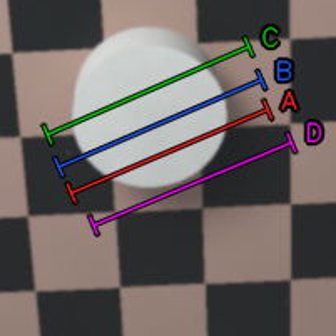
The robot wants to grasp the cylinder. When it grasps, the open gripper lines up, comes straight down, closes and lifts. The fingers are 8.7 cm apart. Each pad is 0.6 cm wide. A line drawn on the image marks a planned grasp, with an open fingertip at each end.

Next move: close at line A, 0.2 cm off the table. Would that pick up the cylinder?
No.
